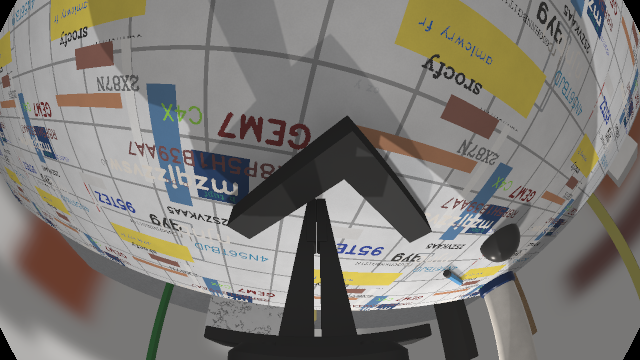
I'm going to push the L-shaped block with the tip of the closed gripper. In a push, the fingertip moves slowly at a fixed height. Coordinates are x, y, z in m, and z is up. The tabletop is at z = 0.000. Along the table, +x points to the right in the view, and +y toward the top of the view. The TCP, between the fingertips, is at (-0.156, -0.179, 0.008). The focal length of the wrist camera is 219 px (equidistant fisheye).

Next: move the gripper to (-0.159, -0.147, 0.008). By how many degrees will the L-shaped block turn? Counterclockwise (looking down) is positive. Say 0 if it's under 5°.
-18

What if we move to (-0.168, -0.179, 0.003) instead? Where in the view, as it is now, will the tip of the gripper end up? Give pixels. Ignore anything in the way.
(298, 200)

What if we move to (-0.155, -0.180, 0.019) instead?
(319, 219)
